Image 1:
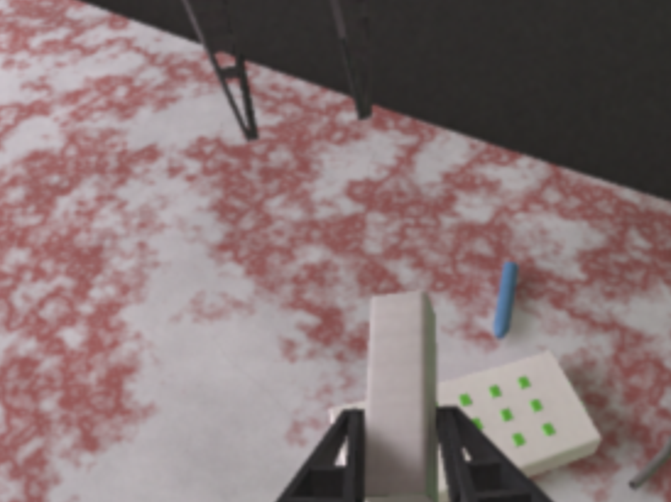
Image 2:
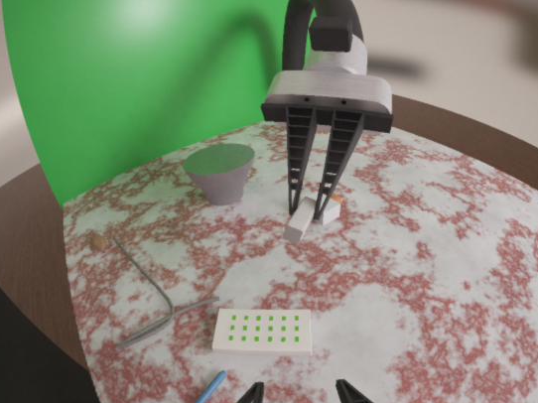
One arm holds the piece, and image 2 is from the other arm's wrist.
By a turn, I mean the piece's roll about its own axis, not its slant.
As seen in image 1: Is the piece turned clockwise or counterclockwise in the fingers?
counterclockwise

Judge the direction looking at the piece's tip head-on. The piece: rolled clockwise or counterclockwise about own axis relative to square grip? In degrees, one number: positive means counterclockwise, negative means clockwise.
-14
